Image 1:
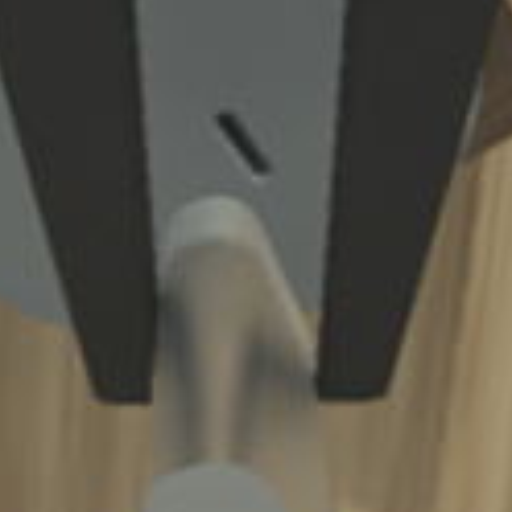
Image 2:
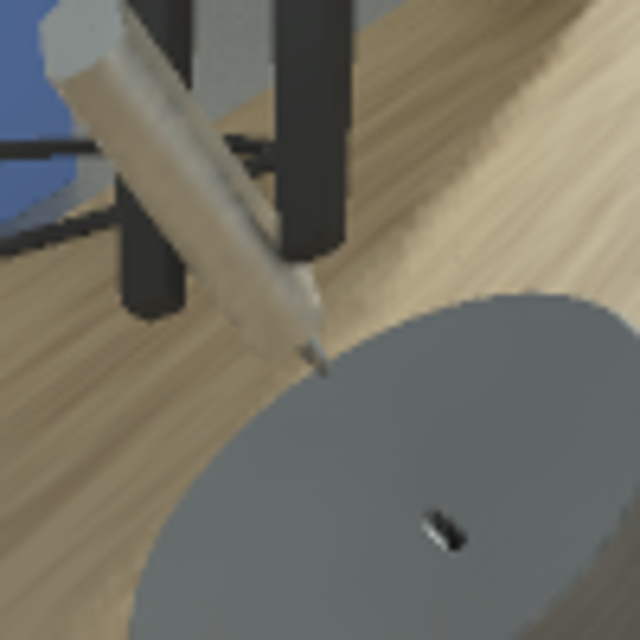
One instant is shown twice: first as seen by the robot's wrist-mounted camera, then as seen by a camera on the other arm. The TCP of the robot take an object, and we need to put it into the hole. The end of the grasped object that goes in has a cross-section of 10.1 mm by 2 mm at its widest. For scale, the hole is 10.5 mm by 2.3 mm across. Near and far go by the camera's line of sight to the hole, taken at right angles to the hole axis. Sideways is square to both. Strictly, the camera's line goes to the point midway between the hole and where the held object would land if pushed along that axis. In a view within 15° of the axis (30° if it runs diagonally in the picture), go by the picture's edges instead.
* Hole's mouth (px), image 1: (243, 146)
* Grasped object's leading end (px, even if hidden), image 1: (238, 246)
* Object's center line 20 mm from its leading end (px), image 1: (241, 350)
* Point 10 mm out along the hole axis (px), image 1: (244, 180)
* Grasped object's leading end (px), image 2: (322, 362)
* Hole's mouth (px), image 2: (444, 528)
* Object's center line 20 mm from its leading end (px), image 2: (231, 237)
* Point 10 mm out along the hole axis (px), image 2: (405, 474)
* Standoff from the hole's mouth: 0.0287 m
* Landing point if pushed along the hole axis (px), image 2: (439, 523)
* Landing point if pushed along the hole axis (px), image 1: (235, 137)
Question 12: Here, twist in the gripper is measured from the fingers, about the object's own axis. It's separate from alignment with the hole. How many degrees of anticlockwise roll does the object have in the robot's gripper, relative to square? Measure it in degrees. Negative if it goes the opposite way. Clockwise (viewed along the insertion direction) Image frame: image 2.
22
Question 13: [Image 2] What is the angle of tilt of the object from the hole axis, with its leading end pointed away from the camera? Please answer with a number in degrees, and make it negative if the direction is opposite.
0
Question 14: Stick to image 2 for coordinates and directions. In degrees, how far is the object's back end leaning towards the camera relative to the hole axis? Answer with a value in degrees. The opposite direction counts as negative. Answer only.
0
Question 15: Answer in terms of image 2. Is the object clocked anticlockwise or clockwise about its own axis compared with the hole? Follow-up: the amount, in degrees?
Clockwise, 12 degrees
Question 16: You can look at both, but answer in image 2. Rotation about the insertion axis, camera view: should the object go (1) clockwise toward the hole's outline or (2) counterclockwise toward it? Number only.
2
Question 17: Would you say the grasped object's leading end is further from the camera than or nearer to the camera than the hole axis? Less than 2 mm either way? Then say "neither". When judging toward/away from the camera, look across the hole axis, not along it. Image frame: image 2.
neither
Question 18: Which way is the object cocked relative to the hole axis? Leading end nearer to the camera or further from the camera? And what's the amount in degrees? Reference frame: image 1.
0 degrees
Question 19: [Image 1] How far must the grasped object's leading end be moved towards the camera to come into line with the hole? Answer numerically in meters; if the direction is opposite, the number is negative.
-0.0013
